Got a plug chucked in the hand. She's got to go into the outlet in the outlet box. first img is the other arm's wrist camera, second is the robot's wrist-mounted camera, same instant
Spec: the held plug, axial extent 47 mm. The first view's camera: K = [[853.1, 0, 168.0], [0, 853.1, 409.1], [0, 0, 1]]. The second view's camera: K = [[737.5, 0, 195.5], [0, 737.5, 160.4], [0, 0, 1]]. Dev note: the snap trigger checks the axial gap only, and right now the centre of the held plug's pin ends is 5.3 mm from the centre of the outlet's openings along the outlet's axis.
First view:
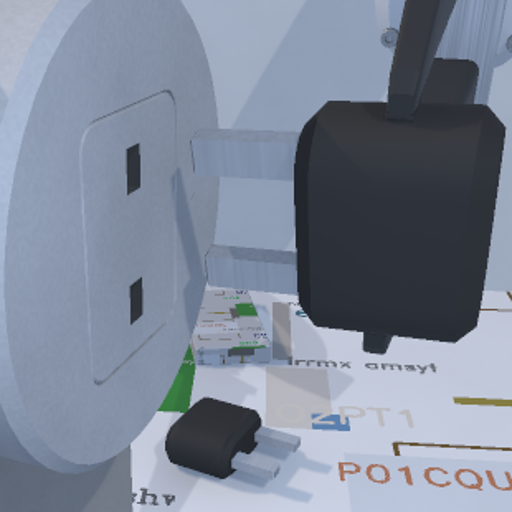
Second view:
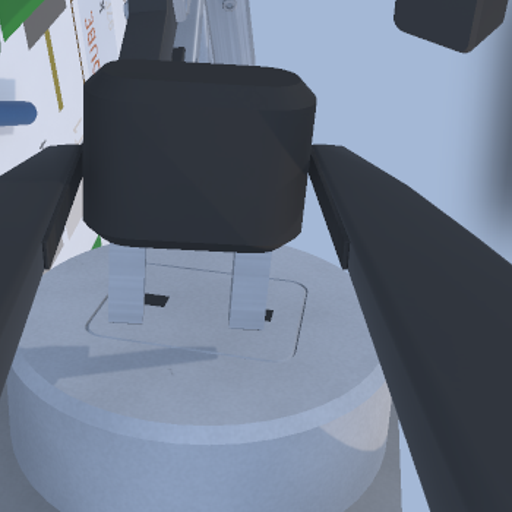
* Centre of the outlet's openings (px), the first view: (135, 237)
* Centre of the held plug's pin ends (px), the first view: (202, 211)
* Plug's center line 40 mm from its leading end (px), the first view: (442, 229)
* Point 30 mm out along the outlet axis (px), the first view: (316, 265)
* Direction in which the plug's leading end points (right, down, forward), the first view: [-0.92, -0.15, 0.35]
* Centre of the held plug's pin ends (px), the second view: (185, 322)
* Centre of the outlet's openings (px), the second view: (202, 306)
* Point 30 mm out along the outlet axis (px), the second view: (205, 168)
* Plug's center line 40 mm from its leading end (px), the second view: (198, 114)
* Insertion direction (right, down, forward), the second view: [-0.02, 0.95, 0.31]
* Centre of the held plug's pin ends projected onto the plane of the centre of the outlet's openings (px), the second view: (185, 346)
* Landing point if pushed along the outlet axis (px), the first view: (174, 207)
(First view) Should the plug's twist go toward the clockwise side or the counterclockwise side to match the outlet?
clockwise
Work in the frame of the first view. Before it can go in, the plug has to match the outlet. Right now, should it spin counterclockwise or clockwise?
clockwise
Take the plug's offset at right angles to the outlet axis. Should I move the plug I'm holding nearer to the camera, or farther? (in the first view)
I should move it nearer.
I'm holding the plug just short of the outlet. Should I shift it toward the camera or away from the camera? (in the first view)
I should shift it toward the camera.
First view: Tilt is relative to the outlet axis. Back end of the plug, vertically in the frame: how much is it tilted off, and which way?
3.3°, up
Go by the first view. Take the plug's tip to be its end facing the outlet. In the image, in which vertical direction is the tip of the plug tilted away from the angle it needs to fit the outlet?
Down
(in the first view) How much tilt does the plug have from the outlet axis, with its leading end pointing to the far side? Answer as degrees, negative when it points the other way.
-0.8
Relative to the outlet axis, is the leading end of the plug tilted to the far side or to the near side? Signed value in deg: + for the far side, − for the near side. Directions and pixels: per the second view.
2.4
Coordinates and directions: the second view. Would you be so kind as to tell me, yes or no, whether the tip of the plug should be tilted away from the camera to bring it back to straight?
No
